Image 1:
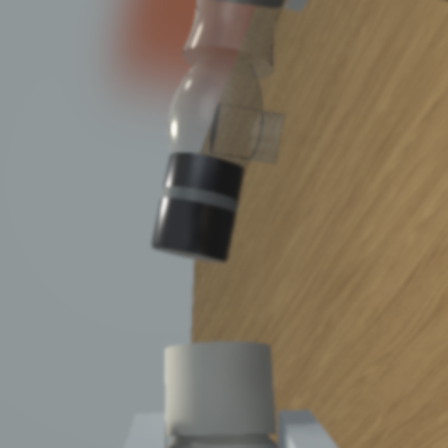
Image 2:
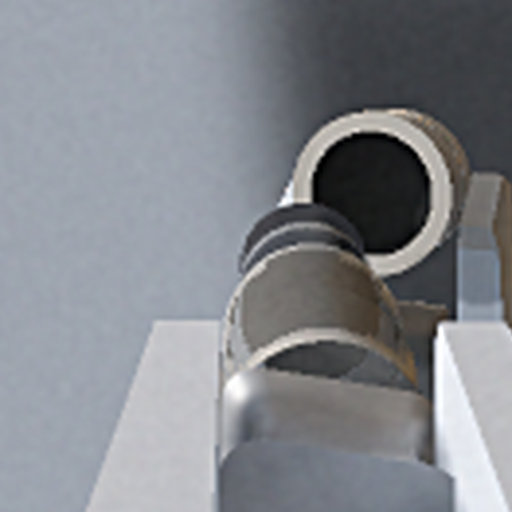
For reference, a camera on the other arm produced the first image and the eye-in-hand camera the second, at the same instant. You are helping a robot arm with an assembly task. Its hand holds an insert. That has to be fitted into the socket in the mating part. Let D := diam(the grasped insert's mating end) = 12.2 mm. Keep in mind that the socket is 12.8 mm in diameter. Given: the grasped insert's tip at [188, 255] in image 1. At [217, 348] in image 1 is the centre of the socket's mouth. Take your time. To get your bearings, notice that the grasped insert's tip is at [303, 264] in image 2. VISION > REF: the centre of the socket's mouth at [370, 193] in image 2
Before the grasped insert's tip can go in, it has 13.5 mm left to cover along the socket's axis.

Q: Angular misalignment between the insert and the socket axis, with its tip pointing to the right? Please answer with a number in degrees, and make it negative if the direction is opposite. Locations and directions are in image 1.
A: -13.6
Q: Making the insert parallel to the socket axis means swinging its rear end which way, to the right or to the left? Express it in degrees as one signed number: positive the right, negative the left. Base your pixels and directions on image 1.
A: -13.6
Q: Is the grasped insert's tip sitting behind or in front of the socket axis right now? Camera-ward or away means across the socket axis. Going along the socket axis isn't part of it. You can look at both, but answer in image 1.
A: In front
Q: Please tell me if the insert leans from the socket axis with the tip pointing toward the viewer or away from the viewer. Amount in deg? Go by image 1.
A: Away, 9.5°
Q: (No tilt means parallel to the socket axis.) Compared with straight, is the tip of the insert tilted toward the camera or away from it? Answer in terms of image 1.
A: The tip is tilted 9.5° away from the camera.
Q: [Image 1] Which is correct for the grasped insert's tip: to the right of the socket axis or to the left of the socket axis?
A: Left
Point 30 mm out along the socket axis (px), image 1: [209, 168]
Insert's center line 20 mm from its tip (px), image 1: [213, 132]
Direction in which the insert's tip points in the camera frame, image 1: [-0.20, 0.97, -0.16]
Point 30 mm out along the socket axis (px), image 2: [319, 213]
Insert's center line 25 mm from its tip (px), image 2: [314, 354]
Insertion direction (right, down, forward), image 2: [0.23, 0.15, 0.96]
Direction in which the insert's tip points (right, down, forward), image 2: [0.01, -0.03, 1.00]
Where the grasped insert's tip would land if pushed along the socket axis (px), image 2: [328, 251]
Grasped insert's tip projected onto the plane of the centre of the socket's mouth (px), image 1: [191, 344]
